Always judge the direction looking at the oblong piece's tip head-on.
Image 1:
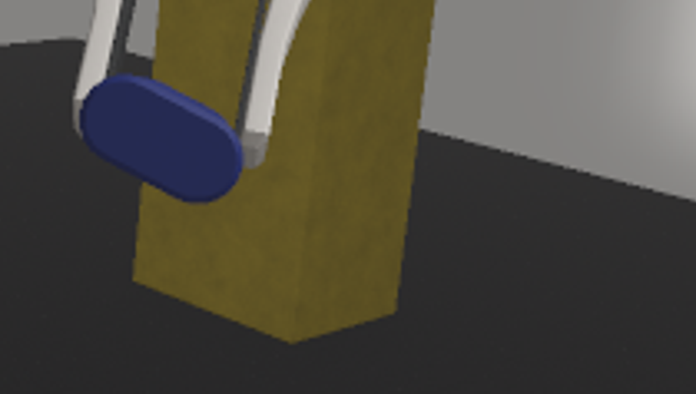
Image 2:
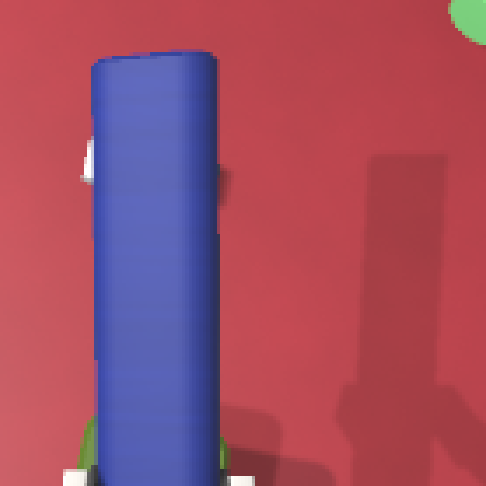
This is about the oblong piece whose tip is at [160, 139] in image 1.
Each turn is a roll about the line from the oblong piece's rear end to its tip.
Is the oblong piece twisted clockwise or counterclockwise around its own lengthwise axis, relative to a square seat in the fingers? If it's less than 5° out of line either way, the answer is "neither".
Clockwise
